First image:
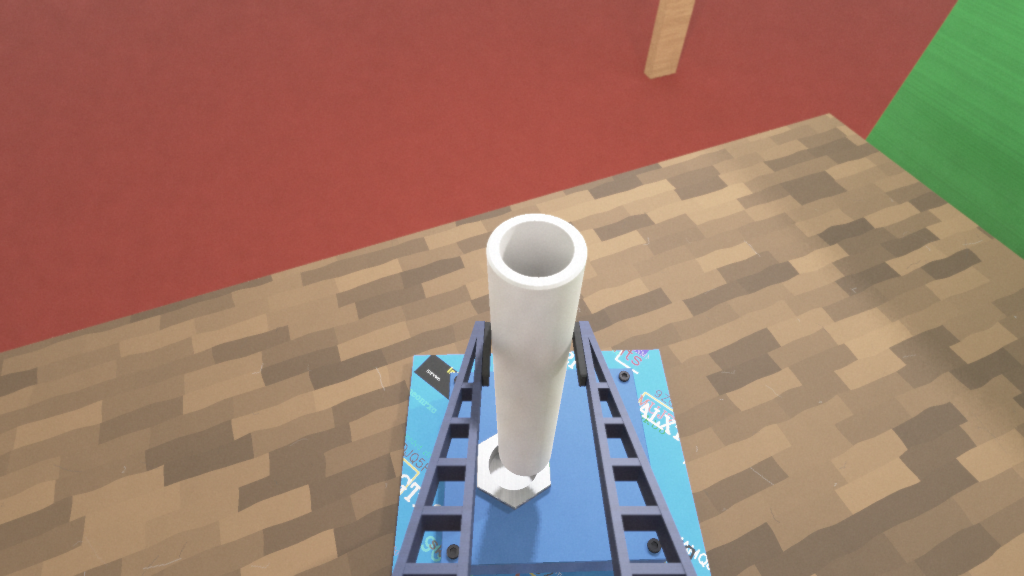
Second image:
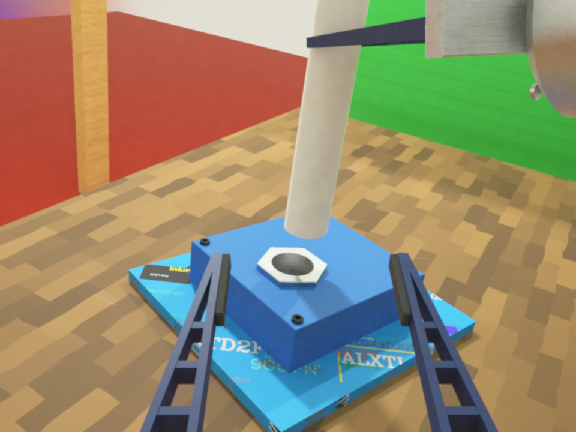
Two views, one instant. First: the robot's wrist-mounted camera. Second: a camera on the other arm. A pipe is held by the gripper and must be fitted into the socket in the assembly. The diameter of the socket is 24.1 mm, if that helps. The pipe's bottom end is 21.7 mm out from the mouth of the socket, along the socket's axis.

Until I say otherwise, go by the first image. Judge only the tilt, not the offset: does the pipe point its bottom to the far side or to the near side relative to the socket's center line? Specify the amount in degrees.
0 degrees
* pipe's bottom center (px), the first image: [524, 449]
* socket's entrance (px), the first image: [513, 464]
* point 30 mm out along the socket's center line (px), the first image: [513, 441]
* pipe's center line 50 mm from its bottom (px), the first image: [527, 401]
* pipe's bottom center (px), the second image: [305, 228]
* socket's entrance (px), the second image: [292, 263]
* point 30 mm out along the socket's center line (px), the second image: [300, 216]
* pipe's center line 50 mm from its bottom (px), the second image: [319, 141]
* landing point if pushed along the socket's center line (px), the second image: [300, 262]
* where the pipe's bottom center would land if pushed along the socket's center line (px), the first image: [524, 465]
